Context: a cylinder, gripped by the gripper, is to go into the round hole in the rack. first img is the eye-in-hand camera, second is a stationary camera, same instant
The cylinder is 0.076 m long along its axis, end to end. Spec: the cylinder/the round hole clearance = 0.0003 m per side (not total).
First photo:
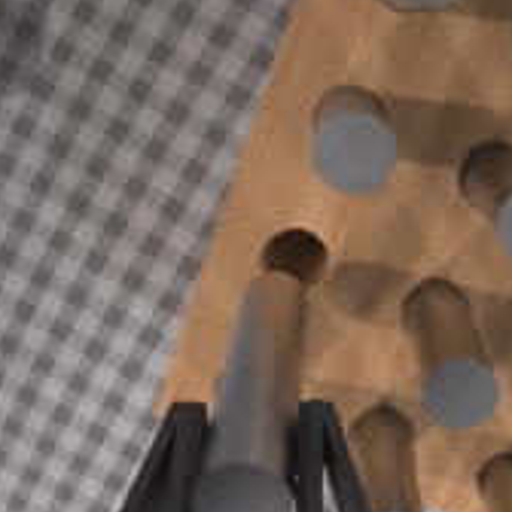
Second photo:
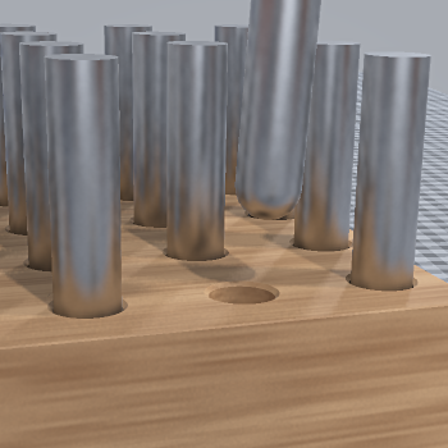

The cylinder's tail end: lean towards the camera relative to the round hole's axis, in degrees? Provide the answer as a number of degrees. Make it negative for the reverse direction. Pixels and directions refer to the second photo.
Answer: -3

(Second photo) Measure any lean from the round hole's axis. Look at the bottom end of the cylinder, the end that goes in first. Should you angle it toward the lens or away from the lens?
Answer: away

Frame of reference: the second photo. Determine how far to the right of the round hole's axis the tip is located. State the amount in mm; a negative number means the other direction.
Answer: 4.4

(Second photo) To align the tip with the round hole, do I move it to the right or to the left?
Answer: Left

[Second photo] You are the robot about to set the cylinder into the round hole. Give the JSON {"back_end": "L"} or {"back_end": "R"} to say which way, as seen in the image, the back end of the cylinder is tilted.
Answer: {"back_end": "R"}
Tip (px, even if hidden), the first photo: (276, 293)
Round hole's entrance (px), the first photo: (296, 260)
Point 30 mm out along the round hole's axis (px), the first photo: (290, 301)
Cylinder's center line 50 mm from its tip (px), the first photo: (257, 411)
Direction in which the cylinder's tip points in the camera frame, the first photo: [0.02, -0.51, 0.86]
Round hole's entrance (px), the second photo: (241, 292)
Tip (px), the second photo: (265, 218)
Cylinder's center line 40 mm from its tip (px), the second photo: (284, 12)
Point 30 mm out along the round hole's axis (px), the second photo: (245, 147)
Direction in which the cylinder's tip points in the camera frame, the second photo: [-0.08, 0.96, 0.26]
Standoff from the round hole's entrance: 15.8 mm
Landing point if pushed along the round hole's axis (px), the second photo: (263, 294)
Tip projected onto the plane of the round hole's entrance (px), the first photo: (280, 272)
